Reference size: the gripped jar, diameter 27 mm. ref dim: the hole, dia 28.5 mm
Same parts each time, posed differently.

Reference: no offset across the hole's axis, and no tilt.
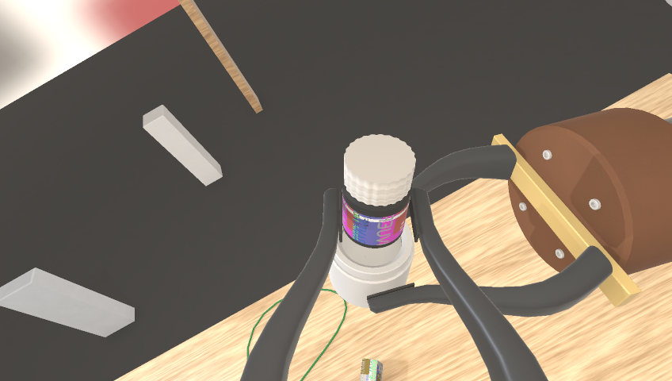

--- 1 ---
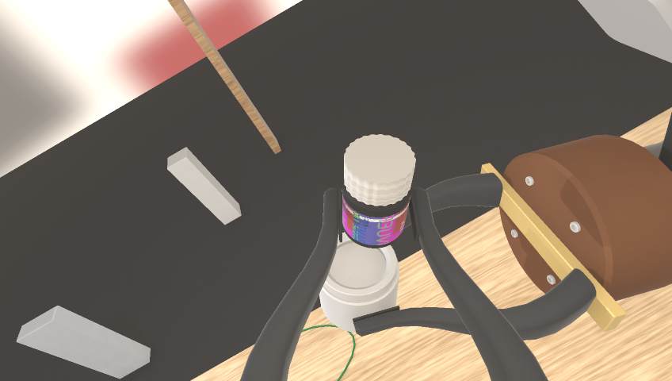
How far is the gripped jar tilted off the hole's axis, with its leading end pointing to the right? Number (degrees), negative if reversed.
-3

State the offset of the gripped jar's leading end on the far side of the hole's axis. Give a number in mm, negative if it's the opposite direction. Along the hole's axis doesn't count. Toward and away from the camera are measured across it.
2.6

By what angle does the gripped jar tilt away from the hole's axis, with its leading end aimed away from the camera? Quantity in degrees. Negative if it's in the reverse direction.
6

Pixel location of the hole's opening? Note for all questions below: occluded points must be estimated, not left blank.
[356, 259]

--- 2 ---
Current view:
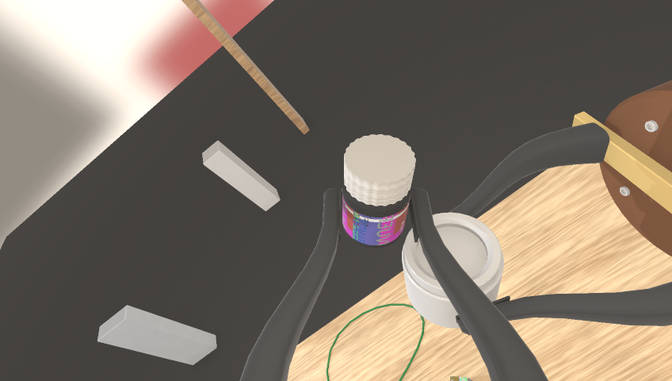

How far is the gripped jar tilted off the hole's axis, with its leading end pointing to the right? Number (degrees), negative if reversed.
-12

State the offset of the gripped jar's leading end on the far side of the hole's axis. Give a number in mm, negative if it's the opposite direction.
12.3

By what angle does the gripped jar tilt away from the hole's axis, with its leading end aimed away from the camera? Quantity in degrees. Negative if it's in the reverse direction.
1

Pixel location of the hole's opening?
[450, 248]

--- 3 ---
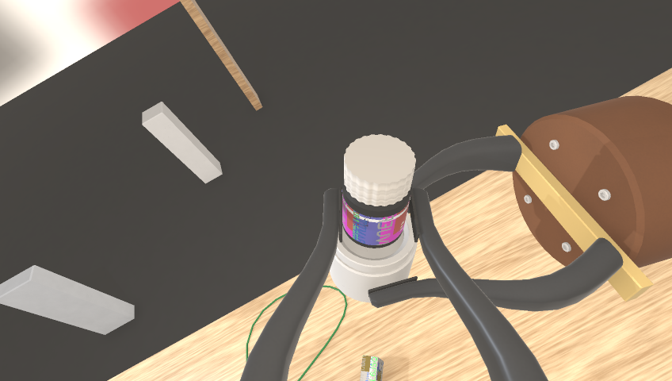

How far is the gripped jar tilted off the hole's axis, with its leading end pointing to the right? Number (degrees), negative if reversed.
0

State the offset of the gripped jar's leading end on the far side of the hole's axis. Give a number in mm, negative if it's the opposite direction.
0.5

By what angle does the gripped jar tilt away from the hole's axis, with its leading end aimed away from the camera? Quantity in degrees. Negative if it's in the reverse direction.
0

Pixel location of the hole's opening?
[372, 228]

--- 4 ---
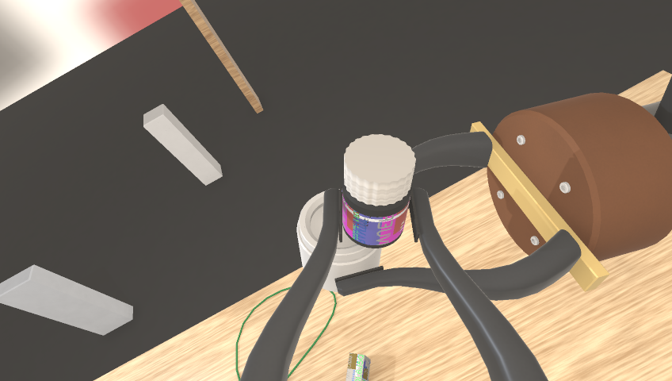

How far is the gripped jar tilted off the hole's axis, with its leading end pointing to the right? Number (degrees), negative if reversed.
0

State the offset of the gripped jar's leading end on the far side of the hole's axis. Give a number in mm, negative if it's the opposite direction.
-4.5

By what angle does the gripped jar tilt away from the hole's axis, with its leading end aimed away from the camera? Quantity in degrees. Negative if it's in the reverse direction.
0

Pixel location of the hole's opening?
[340, 218]

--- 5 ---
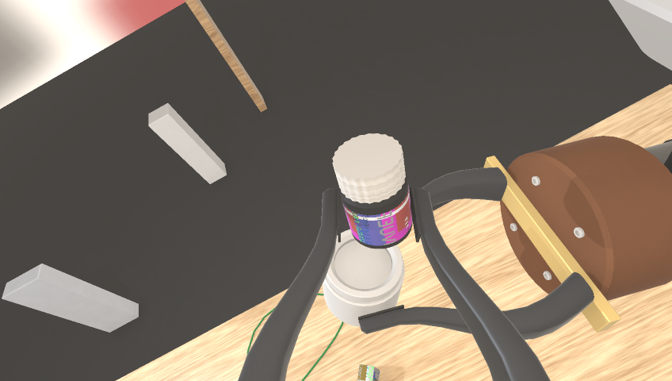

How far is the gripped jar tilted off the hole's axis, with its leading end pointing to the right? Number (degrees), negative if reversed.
12

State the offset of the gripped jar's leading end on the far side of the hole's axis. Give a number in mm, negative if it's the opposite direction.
4.3

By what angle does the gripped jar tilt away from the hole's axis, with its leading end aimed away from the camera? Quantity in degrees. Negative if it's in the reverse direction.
-3

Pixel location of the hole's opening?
[363, 259]

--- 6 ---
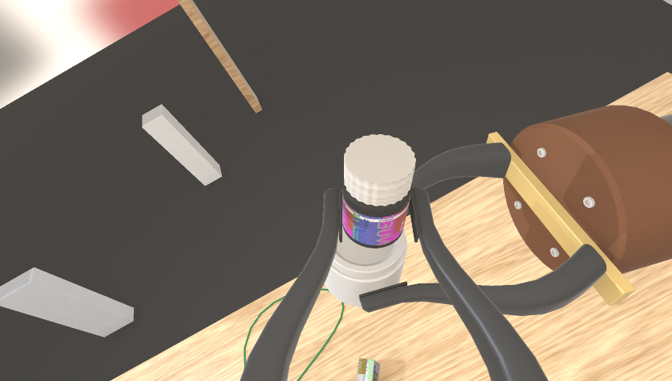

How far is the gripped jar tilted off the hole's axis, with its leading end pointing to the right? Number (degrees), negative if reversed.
0

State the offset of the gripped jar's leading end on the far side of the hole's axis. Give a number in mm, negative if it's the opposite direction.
0.7

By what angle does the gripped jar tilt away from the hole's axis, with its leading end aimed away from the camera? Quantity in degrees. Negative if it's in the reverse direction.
0

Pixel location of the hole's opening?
[363, 234]
